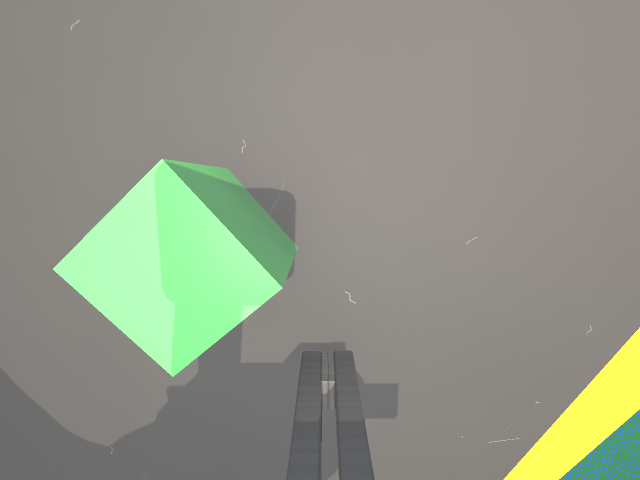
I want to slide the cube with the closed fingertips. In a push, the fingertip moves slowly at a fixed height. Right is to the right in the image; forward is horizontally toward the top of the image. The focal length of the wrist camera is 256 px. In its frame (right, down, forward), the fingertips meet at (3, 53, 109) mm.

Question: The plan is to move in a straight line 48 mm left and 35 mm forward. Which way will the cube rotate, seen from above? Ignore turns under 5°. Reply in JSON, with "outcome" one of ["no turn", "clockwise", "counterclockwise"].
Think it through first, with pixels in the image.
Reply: The push goes from (327, 363) to (206, 285).
In the image, it goes mostly left.
The center of mass is at (204, 255). Projected to the push's height, it's at (217, 247).
The push's line passes below the center of mass.
Pushing left, below the center of mass, turns it clockwise.
Answer: {"outcome": "clockwise"}
